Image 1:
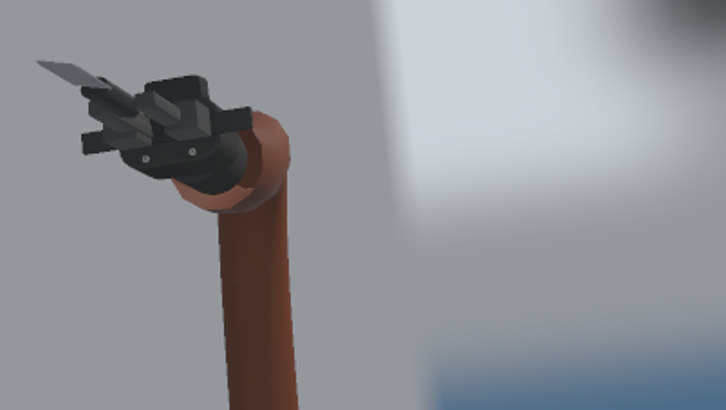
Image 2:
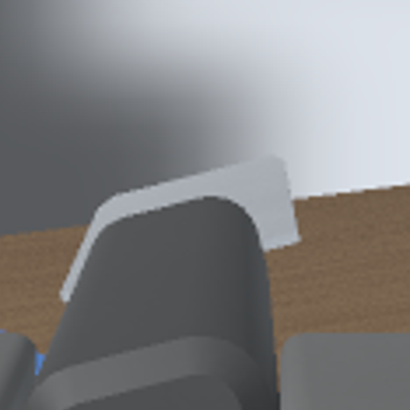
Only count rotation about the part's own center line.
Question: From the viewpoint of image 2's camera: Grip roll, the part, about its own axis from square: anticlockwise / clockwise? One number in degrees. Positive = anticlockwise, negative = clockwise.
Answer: 15
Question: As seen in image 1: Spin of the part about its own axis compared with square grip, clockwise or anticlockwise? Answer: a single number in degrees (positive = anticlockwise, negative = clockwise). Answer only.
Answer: -15
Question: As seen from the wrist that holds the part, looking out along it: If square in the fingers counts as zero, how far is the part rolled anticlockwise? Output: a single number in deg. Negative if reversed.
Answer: 15
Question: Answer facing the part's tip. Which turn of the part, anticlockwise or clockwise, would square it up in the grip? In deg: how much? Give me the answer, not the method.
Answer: anticlockwise, 15°
